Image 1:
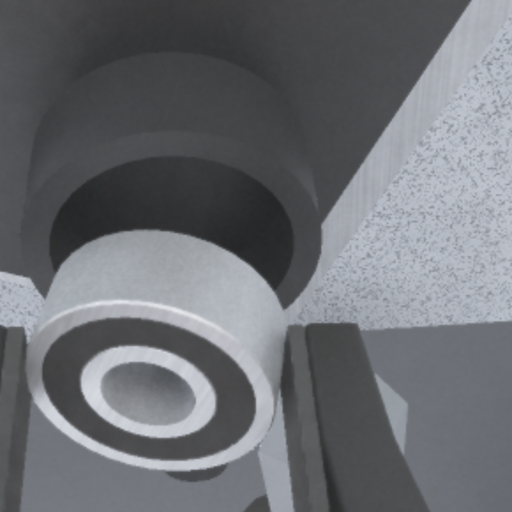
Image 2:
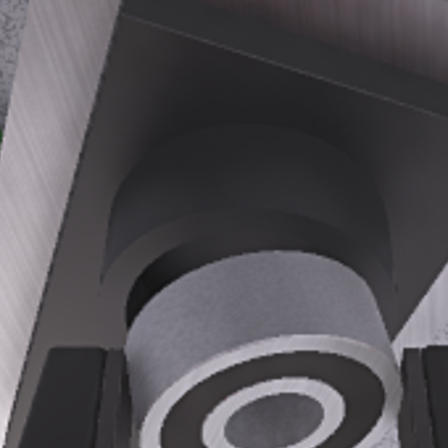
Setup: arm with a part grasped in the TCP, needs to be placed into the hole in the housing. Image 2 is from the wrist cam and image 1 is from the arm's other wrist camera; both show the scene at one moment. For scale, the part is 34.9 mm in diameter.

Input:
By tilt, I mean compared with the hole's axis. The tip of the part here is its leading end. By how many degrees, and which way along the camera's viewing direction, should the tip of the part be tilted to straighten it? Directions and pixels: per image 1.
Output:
3.2° toward the camera
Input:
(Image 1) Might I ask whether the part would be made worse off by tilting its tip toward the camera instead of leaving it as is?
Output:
No
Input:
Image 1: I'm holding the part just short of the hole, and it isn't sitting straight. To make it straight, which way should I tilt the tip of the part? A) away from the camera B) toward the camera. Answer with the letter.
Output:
B
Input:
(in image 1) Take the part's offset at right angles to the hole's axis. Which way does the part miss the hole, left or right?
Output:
left
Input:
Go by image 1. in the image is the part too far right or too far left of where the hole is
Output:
too far left
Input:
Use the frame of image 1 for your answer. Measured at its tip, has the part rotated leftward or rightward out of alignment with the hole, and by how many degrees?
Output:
Rightward, 11.3°
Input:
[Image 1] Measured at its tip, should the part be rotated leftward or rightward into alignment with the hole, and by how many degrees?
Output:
Leftward, 11.3°
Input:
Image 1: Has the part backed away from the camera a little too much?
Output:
Yes
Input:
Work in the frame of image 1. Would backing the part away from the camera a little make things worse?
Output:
Yes
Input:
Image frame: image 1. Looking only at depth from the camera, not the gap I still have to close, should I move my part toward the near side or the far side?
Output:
Toward the near side.
